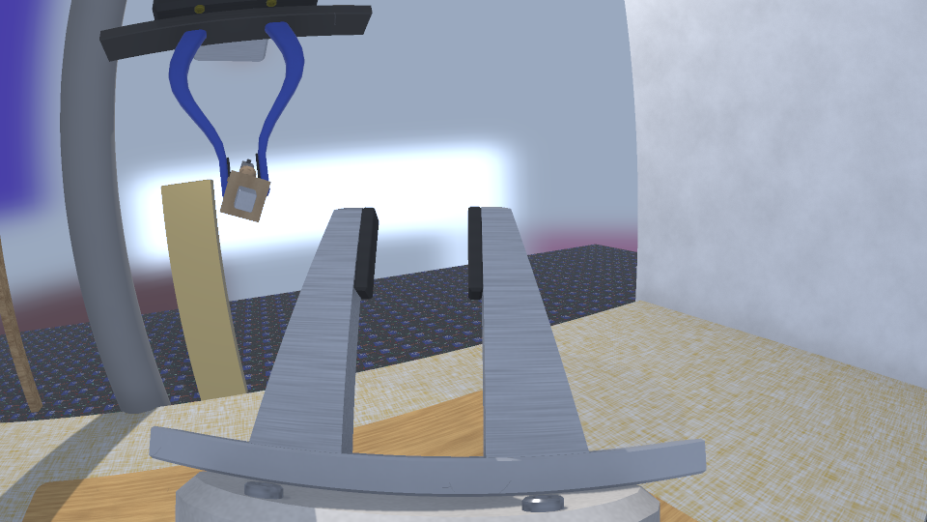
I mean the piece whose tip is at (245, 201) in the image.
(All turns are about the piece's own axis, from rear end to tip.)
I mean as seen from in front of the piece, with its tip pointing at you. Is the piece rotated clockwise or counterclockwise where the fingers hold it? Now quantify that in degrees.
Clockwise, 24°
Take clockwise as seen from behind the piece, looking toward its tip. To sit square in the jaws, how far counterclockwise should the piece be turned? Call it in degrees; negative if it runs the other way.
-24
